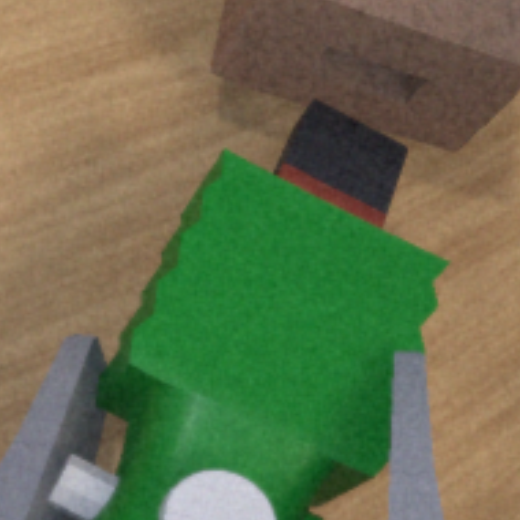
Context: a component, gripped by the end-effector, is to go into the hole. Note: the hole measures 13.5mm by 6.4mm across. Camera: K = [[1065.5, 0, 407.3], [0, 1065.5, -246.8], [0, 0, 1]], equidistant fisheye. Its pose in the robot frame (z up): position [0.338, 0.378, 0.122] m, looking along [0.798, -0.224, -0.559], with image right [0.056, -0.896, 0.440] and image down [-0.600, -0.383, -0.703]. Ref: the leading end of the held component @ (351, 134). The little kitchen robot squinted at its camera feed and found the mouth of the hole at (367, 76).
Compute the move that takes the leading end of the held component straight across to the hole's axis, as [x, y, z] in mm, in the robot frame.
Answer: [0.0, 0.1, 3.5]
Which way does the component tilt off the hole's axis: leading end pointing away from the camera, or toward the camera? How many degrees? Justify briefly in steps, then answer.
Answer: If it were straight, the component would be seen about 58° from end-on
It's seen about 51° from end-on
Its rear end leans 58 - 51 = 7° toward the camera, so its leading end points away from the camera
=> 7° away
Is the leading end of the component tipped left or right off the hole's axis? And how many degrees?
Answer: 11° right
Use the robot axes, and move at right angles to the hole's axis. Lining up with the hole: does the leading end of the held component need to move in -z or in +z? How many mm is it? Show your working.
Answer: Move right ≈ 1.2 mm, along [0.00, -0.93, 0.36]
Move away from the camera ≈ -3.3 mm, along [0.00, -0.36, -0.93]
z: 1.2 × 0.36 + -3.3 × -0.93 = 3.5 mm
=> 3.5 mm +z
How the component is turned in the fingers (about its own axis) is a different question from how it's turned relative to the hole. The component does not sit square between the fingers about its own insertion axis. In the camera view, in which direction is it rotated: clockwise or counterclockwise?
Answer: Clockwise
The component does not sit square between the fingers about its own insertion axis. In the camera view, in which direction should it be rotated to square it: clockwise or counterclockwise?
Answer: Counterclockwise
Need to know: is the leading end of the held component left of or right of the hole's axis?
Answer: Left
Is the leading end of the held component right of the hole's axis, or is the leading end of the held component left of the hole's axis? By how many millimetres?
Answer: 1.2 mm left
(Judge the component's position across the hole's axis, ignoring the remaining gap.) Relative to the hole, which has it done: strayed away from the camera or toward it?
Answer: away
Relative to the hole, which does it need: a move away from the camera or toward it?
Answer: toward
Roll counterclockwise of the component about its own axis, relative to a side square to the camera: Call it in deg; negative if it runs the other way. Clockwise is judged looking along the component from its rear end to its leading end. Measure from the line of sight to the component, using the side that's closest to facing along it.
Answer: -11
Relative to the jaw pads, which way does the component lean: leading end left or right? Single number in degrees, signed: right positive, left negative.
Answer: 13
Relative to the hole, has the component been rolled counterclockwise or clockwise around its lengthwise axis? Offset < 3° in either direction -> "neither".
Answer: neither
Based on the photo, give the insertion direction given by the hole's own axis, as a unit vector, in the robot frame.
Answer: [1.00, 0.00, 0.00]
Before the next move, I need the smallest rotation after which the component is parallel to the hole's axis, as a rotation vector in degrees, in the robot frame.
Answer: [0, -3, 13]
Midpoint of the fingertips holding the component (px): (247, 369)
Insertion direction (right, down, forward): [0.06, -0.60, 0.80]
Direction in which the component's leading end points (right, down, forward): [0.24, -0.46, 0.85]
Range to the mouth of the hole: 13.4 cm
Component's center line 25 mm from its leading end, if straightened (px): (331, 320)
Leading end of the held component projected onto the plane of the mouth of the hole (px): (356, 90)
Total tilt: 14°
